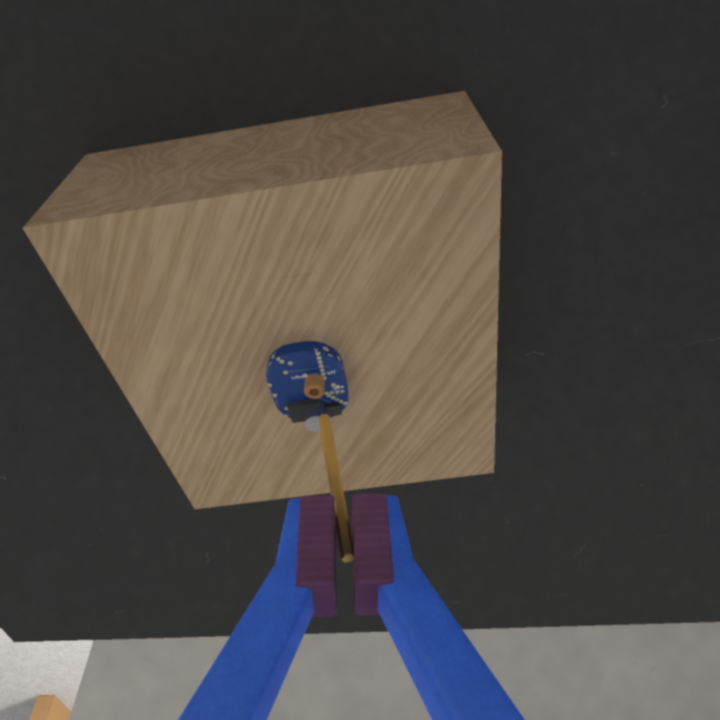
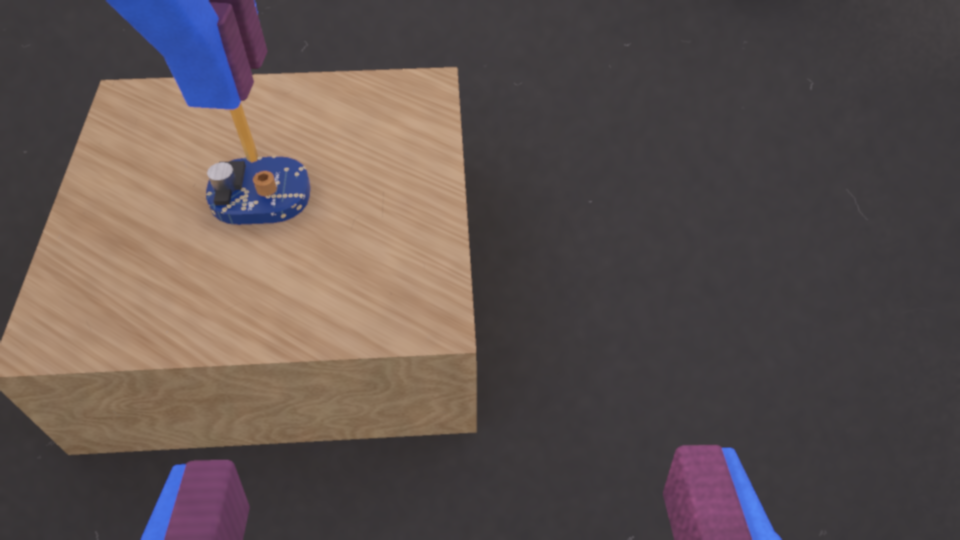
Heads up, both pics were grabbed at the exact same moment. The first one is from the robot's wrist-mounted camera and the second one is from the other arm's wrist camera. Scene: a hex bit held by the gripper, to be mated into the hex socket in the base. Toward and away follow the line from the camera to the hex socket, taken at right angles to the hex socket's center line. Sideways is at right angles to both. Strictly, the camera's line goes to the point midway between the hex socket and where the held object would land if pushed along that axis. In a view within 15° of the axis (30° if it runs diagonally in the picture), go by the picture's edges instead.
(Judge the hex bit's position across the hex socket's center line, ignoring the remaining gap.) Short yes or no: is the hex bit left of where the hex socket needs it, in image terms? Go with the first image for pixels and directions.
No
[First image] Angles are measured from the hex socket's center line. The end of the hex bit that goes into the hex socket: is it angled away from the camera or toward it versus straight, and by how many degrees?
Away from the camera, 4°
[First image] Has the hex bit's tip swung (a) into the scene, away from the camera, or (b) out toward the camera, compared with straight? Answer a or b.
a
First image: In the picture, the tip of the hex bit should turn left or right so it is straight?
right
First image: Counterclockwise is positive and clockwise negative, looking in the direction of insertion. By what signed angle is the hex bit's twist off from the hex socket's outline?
-9°
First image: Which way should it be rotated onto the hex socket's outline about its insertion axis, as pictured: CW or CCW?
CCW
